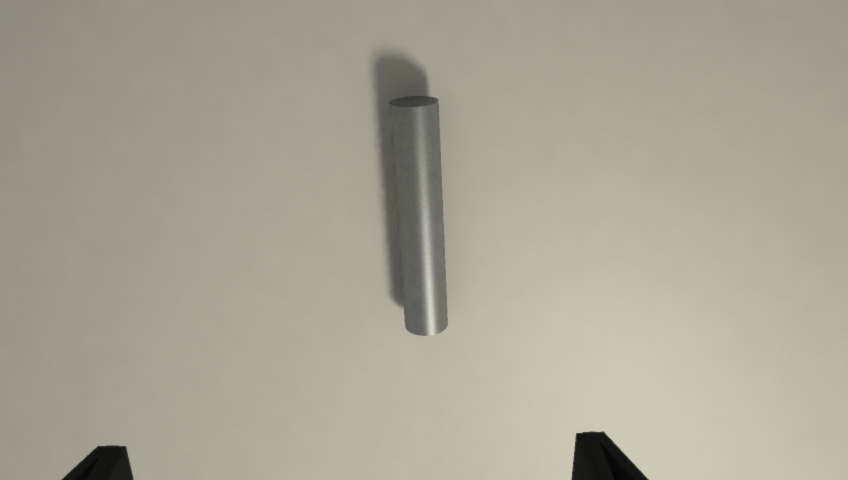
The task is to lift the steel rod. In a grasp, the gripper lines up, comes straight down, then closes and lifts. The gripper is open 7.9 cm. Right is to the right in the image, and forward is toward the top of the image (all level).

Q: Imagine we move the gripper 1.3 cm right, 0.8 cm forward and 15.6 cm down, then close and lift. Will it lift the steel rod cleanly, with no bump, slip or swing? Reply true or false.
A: false

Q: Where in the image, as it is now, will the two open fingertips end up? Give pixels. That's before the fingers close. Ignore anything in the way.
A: (309, 165) and (516, 161)

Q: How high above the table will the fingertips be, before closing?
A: 2.5 cm
